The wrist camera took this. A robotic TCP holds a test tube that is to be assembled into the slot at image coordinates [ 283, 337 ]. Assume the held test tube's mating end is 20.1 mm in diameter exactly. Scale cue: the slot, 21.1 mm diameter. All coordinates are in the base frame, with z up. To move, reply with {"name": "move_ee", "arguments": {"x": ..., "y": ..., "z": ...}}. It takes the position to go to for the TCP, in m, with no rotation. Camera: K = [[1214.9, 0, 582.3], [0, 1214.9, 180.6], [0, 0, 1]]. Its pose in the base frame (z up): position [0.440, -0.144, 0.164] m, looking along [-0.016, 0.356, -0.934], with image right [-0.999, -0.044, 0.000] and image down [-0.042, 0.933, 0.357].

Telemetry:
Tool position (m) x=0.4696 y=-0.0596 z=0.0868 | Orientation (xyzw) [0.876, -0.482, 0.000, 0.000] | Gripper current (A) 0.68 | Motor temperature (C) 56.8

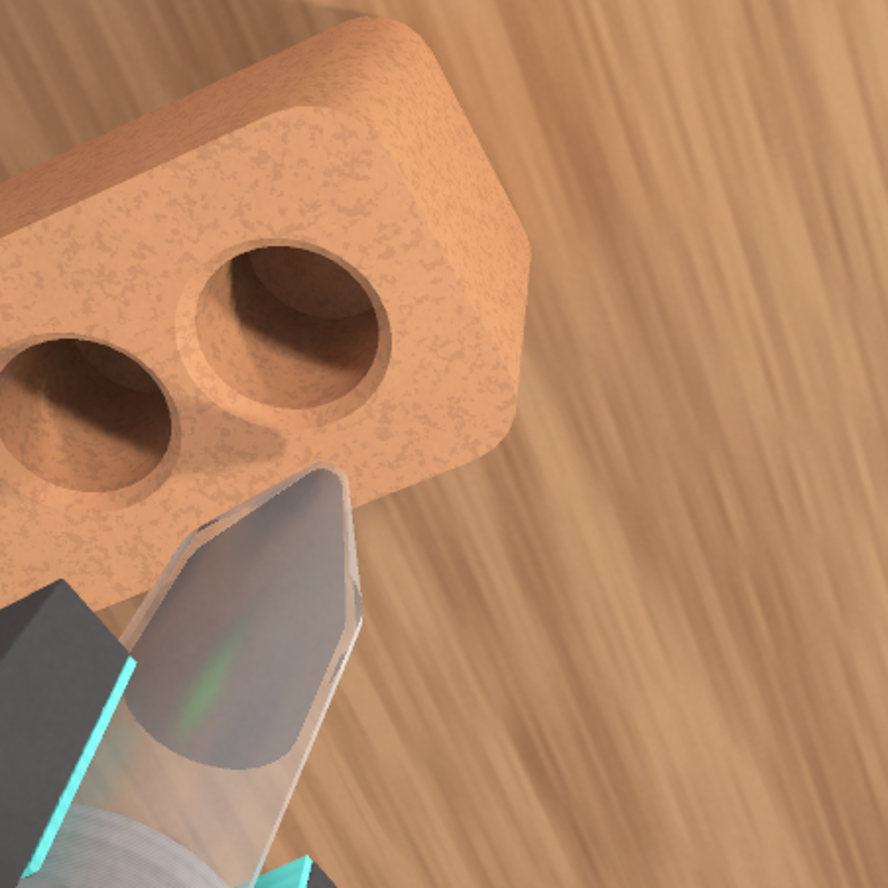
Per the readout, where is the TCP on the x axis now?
0.4696 m

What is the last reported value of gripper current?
0.68 A

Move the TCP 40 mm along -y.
{"name": "move_ee", "arguments": {"x": 0.4696, "y": -0.0996, "z": 0.0868}}

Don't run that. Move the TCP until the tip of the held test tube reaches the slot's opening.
{"name": "move_ee", "arguments": {"x": 0.4751, "y": -0.0746, "z": 0.0812}}
